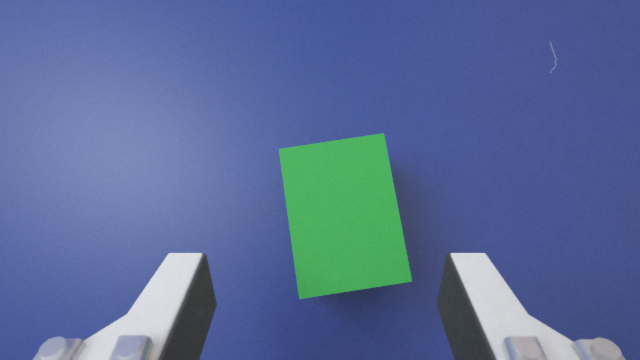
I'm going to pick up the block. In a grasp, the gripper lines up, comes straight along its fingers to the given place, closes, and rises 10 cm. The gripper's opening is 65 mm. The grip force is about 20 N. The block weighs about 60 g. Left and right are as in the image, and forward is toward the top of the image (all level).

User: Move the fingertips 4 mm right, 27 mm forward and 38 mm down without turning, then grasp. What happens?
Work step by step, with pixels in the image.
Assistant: Open fingertips: [255, 200] and [419, 200]
Their height above the table: 15 mm
Way in: clear.
The fingers overlap it by 33 mm from their tips.
Width at the pads: 41 mm
Once gripped, the pads press on it head-on.
Weight: about 60 g
Center of mass: [341, 216]
The pads can hold that.
Answer: It's held firmly, and lifts cleanly.
